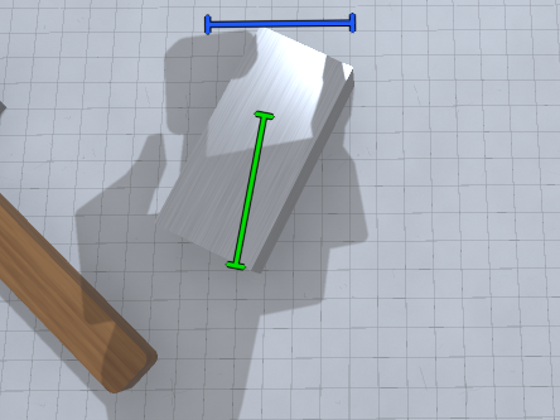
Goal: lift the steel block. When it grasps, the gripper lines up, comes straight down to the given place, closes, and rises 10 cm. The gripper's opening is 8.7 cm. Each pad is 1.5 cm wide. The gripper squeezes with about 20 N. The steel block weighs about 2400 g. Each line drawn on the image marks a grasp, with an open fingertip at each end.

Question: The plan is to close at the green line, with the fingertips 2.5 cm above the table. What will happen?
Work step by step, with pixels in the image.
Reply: Open fingertips: (235, 265) and (264, 115)
Way in: a finger hits the steel block at (276, 109).
Answer: A finger hits the steel block on the way in.
